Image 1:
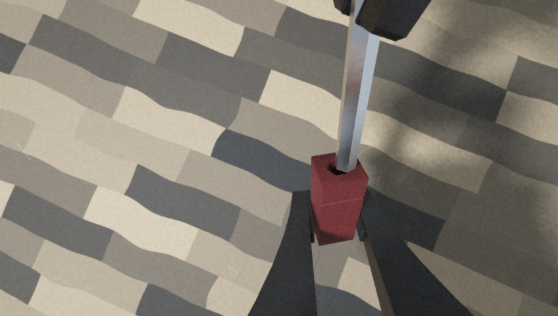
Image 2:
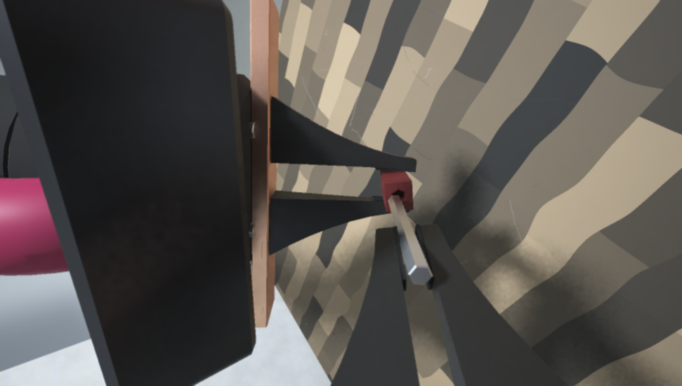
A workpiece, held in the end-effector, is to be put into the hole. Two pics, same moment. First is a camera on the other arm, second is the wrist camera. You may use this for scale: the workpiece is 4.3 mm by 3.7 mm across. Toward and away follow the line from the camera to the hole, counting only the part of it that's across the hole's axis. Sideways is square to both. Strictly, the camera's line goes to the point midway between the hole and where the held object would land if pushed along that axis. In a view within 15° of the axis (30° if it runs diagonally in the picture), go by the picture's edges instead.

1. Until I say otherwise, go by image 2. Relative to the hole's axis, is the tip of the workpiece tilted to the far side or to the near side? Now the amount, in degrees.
0°
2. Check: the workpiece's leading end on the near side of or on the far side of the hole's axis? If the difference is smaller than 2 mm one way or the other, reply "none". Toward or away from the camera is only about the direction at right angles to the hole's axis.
none
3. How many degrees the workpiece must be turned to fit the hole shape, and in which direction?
21° clockwise
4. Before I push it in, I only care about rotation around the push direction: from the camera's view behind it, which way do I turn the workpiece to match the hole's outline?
Clockwise
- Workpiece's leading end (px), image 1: (344, 165)
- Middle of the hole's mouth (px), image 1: (338, 166)
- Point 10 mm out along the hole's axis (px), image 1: (343, 128)
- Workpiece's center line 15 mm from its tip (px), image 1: (354, 100)
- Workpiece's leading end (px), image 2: (394, 200)
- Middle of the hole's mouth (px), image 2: (399, 197)
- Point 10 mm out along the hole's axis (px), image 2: (402, 206)
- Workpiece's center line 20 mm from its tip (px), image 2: (402, 223)
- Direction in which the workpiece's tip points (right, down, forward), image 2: [0.07, -0.26, 0.96]
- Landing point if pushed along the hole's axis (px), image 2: (394, 199)
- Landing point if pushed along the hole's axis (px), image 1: (344, 171)
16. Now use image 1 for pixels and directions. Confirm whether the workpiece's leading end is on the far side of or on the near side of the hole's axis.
Near side
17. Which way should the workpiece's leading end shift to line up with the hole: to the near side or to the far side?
Far side
